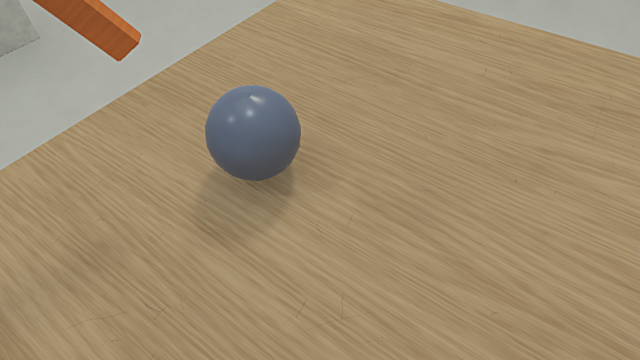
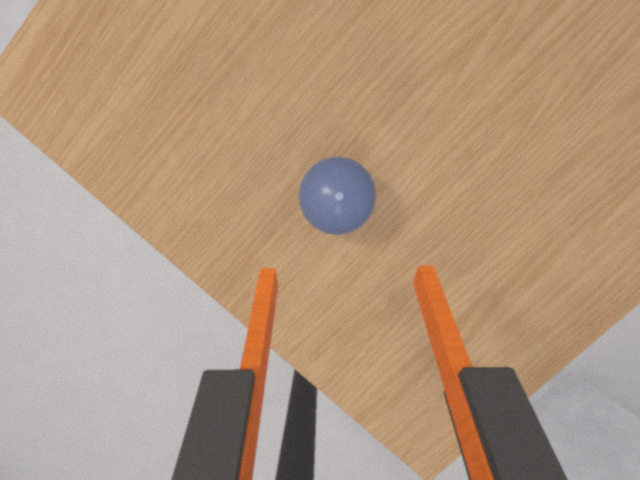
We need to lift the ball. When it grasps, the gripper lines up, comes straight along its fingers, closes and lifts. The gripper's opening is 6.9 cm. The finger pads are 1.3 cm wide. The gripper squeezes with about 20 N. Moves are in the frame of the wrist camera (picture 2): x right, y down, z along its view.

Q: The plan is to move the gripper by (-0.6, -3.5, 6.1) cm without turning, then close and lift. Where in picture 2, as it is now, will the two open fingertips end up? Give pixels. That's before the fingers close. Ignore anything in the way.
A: (282, 216) and (378, 215)

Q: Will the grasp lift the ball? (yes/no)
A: no

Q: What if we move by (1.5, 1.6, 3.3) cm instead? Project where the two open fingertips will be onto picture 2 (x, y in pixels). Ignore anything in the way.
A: (309, 295) and (421, 293)

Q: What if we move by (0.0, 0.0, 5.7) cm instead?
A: (289, 264) and (387, 263)

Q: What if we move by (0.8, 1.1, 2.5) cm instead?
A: (297, 289) and (414, 287)

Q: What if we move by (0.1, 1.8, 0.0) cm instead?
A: (279, 311) and (417, 309)

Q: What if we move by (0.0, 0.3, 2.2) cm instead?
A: (282, 275) and (402, 274)

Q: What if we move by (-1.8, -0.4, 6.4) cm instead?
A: (265, 258) and (360, 257)

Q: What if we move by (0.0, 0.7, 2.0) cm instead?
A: (282, 282) and (403, 280)

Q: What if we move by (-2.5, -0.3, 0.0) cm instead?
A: (227, 269) and (364, 266)
